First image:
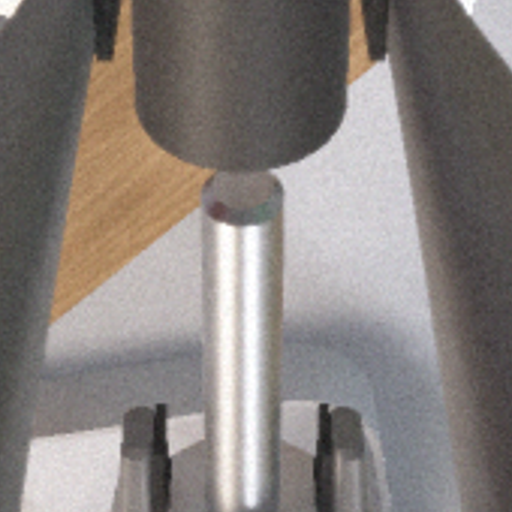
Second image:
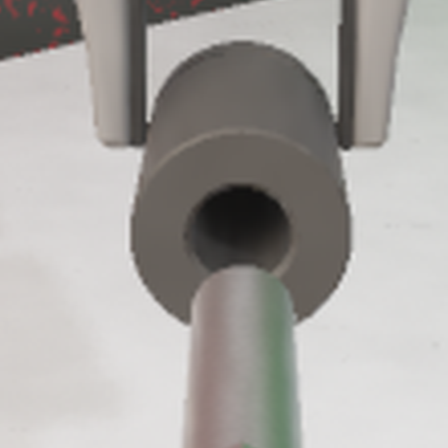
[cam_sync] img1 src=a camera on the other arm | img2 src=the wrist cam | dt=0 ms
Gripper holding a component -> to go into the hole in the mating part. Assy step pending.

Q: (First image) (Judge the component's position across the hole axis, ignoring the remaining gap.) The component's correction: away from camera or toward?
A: Toward the camera.
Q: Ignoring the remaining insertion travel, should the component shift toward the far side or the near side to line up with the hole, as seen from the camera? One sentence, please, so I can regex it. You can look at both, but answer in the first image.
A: It should shift toward the near side.
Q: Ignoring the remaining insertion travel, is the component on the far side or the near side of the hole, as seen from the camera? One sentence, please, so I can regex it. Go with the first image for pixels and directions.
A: It is on the far side.
